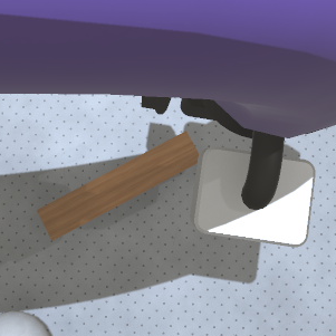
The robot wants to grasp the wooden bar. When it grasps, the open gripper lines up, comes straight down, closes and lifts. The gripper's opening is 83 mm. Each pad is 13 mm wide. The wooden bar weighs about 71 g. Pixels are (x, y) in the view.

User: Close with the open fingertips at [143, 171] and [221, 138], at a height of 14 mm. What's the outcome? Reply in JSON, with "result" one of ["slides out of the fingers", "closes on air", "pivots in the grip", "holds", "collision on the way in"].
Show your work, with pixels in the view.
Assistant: Way in: a finger hits the wooden bar at [138, 166].
Answer: {"result": "collision on the way in"}
